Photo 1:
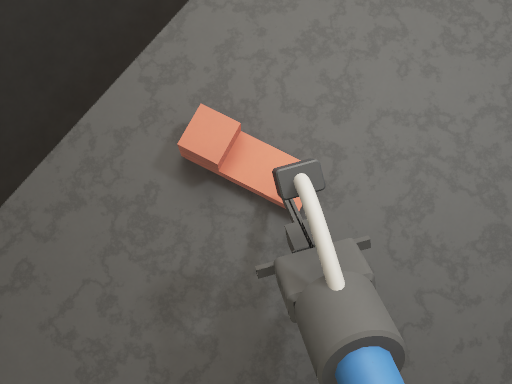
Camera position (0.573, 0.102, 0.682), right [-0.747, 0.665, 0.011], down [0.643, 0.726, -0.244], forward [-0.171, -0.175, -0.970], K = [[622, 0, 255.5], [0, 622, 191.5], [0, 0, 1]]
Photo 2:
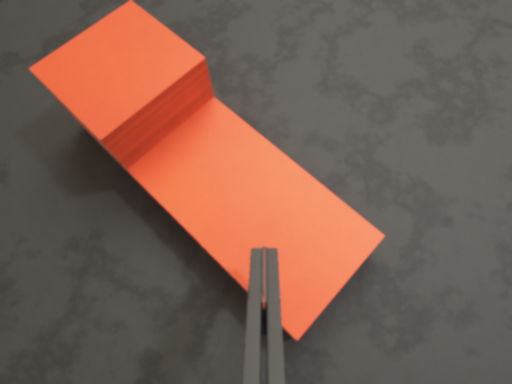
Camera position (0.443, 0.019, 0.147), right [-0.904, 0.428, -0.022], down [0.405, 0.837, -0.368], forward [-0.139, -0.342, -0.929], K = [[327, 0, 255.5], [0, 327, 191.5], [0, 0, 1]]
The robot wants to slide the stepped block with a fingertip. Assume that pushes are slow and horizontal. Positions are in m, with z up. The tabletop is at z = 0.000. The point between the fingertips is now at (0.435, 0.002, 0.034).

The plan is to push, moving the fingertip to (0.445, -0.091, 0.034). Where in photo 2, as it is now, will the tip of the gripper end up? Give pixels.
(148, 76)

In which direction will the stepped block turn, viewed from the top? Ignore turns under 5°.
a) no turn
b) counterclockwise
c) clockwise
a

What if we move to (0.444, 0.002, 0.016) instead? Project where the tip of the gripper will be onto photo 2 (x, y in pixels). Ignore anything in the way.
(242, 279)

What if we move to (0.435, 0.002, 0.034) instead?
(263, 261)

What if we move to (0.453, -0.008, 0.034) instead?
(203, 259)

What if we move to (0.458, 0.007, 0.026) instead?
(211, 306)
